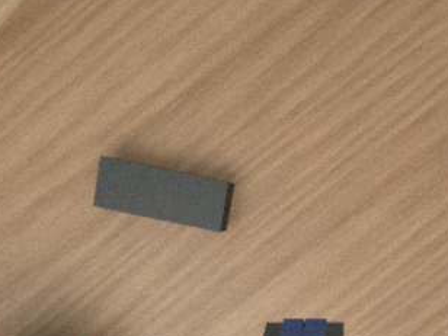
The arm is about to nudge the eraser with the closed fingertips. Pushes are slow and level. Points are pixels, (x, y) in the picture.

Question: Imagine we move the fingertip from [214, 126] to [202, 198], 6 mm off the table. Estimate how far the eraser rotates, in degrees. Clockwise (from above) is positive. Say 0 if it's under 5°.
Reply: 32
